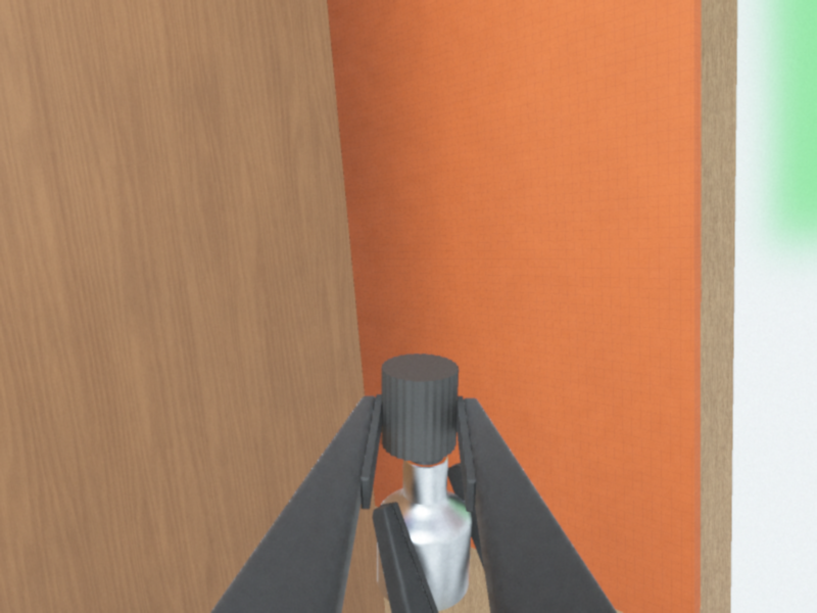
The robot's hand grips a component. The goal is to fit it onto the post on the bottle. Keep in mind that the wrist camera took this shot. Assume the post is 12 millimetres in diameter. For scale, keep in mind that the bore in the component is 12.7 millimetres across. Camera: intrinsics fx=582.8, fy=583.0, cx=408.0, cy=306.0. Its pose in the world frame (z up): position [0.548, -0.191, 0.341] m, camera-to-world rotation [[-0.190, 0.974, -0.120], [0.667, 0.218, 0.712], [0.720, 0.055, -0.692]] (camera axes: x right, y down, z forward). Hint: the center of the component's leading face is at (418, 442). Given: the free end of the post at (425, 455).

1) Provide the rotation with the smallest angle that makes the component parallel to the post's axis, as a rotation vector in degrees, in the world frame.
[0, 0, 0]

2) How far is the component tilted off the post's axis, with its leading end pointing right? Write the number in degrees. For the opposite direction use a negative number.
0

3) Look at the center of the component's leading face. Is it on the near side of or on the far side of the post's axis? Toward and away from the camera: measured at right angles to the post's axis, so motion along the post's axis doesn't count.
near side

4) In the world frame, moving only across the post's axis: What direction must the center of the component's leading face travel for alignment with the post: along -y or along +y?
+y

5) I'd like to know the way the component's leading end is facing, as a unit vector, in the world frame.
[0.91, 0.39, -0.14]

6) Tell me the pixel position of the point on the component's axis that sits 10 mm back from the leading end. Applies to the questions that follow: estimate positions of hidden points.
(419, 403)

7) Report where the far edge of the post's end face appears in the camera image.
(425, 444)

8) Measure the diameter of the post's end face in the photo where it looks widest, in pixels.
45

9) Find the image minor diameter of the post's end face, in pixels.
23

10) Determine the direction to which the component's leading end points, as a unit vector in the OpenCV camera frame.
[-0.01, 0.96, 0.27]

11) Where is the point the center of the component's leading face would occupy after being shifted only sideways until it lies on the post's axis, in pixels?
(426, 415)

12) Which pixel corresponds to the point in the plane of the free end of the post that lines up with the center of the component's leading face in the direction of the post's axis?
(418, 486)
